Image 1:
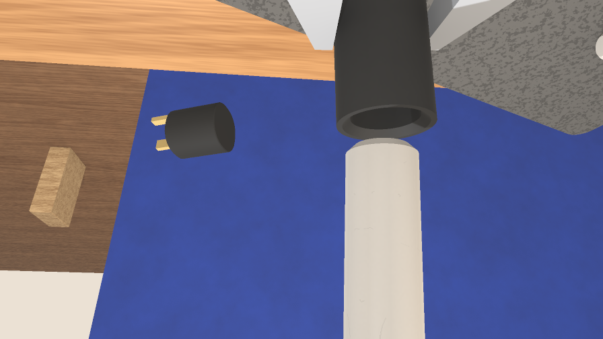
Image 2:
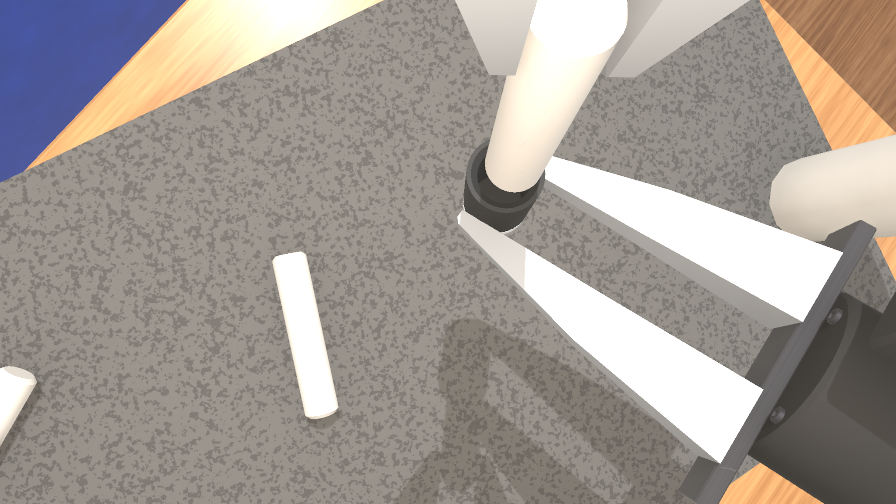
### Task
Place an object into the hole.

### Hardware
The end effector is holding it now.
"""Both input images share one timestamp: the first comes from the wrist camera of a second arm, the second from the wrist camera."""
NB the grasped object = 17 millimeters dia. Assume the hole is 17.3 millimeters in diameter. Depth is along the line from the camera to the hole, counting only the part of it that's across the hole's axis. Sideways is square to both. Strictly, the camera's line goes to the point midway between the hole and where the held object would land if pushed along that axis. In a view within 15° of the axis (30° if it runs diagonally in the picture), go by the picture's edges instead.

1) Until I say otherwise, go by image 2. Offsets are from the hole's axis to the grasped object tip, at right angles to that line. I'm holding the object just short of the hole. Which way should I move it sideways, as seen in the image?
Left.
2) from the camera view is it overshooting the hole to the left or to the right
to the right
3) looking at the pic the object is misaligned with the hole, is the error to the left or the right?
to the right
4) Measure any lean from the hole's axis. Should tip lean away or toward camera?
away
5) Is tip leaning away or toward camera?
toward
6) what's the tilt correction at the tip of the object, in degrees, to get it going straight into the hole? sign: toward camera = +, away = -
-2°
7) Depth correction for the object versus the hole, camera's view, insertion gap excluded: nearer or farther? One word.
nearer
